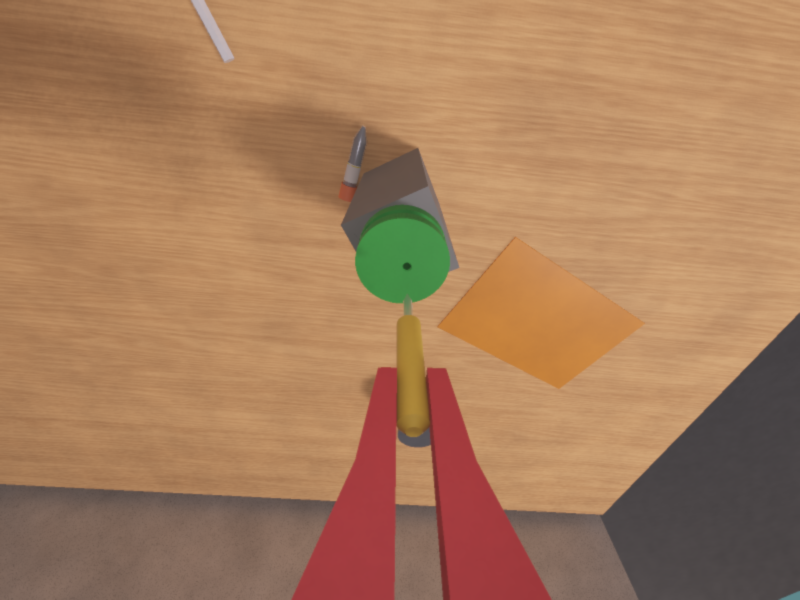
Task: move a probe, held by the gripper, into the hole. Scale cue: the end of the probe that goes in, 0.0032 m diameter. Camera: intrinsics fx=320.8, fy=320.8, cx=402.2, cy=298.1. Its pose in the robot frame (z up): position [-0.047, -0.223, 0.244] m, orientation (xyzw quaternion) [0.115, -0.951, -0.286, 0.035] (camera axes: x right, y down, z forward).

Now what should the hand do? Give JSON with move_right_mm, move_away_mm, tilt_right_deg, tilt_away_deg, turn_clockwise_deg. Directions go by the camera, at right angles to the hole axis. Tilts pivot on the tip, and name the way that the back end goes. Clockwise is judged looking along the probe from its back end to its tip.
{"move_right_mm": 0.0, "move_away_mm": 0.1, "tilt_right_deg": -1, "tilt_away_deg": -1, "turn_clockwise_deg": 0}
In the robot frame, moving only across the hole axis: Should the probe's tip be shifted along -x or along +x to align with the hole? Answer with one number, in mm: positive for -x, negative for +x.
0.1
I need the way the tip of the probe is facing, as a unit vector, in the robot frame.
[0.02, -0.01, -1.00]
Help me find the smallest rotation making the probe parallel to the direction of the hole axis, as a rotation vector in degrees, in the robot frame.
[1, 1, 0]
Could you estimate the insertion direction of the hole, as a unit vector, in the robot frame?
[0.00, 0.00, -1.00]
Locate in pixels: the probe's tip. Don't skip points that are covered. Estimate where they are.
(407, 294)
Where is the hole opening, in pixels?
(406, 266)
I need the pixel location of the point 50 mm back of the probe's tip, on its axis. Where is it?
(412, 407)
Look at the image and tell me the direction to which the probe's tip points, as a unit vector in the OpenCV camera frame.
[-0.01, -0.56, 0.83]
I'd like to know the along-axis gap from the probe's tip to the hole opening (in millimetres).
21.9 mm
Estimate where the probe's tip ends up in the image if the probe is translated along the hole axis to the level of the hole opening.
(406, 266)
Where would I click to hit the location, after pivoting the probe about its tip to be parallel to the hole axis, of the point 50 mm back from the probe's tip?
(409, 405)
